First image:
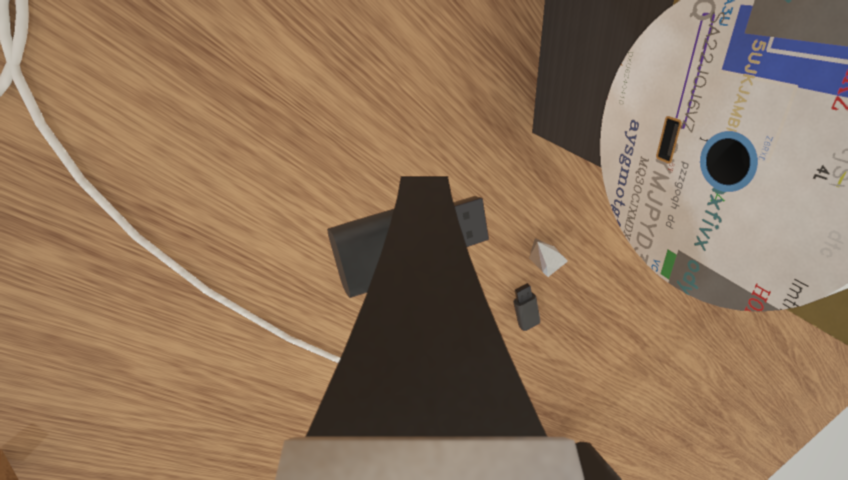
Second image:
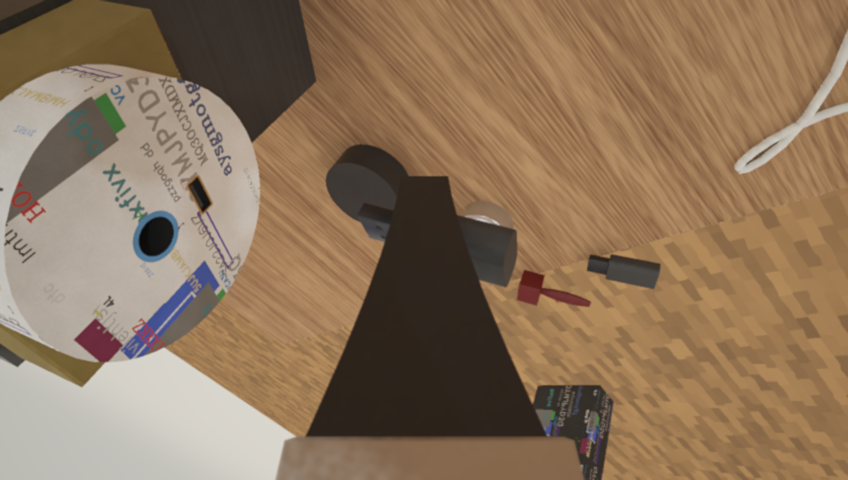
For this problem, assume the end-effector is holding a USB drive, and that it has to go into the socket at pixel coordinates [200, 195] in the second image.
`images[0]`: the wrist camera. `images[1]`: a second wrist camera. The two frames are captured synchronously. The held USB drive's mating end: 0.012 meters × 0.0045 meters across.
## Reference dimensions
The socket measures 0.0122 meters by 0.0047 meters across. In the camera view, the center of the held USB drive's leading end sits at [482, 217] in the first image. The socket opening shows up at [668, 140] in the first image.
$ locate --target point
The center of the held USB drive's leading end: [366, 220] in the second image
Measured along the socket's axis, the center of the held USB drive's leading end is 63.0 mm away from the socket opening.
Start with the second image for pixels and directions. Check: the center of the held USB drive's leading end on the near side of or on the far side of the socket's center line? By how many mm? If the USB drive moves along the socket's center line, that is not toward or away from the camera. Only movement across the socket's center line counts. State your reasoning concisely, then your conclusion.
The second image: leading end at [366, 220], socket at [200, 195]
The first image: leading end at [482, 217], socket at [668, 140]
Let g be the gap along the axis, d the offset away from the second image's camera, and s the offset downward in the second image
s ≈ -6.8 mm
In the second image it looks 40.7 mm out along the axis: 0.75 g + 0.66 d + 0.02 s = 40.7
In the first image it looks 10.6 mm across the axis (down is positive): -0.98 d - 0.2 s = 10.6
Solving: g = 62.7 mm, d = -9.4 mm
So: near side, 9.4 mm

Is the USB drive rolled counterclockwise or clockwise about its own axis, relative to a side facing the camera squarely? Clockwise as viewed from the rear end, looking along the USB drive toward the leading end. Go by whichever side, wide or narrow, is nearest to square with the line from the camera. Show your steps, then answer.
Across its leading end, its midline runs from [362, 227] to [369, 214]
Square to the camera, that would run from [364, 228] to [368, 212]
So it's rolled about 25° clockwise
So: clockwise

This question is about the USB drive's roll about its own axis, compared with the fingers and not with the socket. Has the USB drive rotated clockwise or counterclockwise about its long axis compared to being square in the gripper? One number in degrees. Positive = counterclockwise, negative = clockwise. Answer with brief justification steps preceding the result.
Across its leading end, its midline runs from [362, 227] to [369, 214]
Square in the fingers, that would run from [362, 225] to [370, 216]
So it's rolled about 23° counterclockwise
So: 23

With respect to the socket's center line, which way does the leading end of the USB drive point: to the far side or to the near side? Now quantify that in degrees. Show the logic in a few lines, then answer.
If it were straight, the USB drive would be seen about 67° from end-on
It's seen about 63° from end-on
Its rear end leans 67 - 63 = 4° to the near side, so its leading end points to the far side
So: far side, 4 degrees

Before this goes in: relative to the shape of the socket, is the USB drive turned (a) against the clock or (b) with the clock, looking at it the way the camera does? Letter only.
a

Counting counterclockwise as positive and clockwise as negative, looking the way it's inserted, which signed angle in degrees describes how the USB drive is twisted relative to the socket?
15°
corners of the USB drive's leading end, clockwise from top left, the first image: [475, 195], [483, 197], [489, 240], [481, 236]
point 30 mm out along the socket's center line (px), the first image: [587, 156]
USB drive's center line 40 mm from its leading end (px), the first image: [341, 262]
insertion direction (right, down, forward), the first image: [0.92, -0.22, 0.31]
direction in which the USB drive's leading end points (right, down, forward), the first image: [0.91, -0.30, 0.30]
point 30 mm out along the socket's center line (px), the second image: [276, 218]
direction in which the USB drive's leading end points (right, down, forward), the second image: [-0.91, -0.25, 0.34]
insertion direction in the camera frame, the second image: [-0.92, -0.27, 0.27]
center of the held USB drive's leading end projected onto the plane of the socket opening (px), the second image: [184, 168]
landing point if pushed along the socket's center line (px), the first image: [660, 176]
